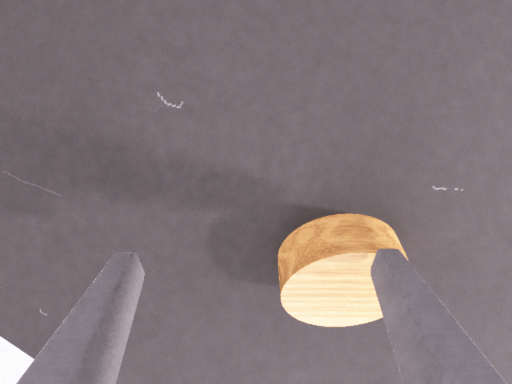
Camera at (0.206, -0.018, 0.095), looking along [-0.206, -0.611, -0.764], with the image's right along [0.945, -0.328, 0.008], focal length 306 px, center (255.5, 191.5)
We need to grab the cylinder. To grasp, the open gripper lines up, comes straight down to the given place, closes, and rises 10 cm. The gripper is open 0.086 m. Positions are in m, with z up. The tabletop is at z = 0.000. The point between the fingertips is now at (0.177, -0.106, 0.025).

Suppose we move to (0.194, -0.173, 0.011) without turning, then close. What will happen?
It slips out as the fingers close.
